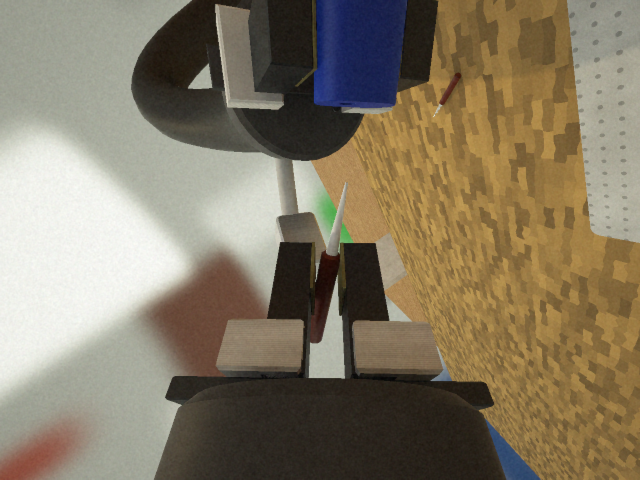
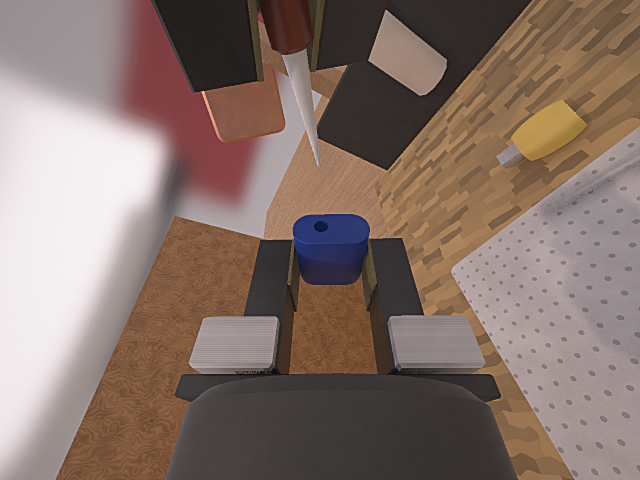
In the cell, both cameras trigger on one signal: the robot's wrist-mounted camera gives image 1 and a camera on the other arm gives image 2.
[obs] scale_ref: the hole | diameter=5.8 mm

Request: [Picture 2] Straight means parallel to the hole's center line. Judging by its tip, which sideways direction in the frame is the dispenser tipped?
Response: Right
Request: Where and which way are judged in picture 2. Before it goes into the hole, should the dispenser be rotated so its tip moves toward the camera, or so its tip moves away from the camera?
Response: It should be rotated so its tip moves toward the camera.
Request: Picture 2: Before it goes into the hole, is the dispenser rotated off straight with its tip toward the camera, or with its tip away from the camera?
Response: It's rotated with its tip away from the camera.
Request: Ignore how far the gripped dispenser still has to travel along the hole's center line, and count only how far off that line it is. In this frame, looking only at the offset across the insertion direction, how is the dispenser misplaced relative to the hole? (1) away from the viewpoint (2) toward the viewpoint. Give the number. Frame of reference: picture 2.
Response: 1
